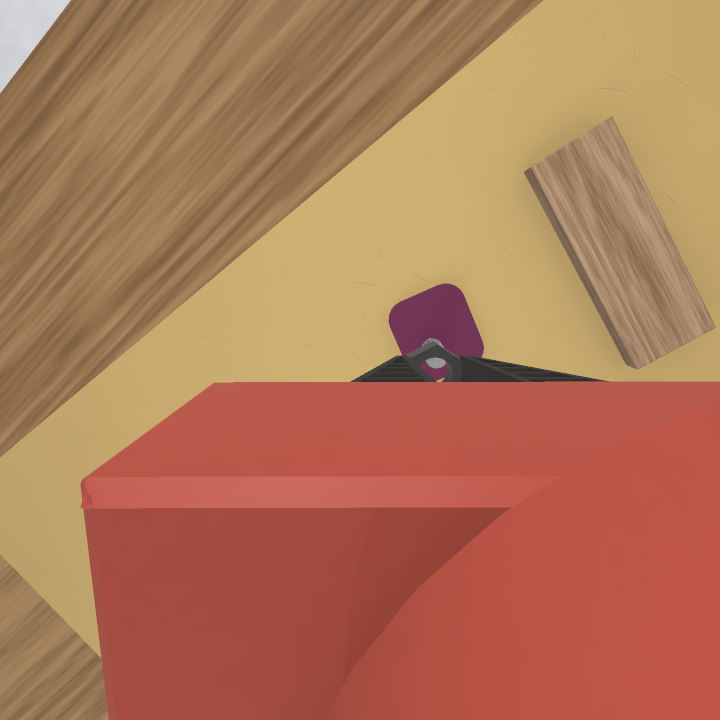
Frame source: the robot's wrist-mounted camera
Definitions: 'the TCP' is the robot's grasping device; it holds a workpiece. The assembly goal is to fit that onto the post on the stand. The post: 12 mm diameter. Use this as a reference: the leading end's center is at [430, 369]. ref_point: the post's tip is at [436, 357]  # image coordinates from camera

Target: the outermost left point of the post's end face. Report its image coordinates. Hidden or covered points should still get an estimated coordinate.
[425, 357]
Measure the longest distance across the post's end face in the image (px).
23 px
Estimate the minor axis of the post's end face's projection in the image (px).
22 px
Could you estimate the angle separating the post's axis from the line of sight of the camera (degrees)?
12 degrees
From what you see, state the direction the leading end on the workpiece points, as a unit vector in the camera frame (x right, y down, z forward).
[0.00, -0.19, 0.98]
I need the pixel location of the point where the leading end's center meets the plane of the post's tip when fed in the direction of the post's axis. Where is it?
[420, 344]
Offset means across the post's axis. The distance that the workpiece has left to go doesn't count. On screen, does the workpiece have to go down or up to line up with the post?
Down
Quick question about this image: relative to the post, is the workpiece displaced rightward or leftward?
It's displaced leftward.
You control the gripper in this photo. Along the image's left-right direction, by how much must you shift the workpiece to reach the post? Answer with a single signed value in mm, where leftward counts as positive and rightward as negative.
-8.3 mm
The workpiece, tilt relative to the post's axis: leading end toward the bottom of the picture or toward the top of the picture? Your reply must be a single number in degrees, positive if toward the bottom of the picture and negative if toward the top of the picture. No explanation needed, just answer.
1
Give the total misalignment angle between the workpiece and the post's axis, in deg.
4 degrees
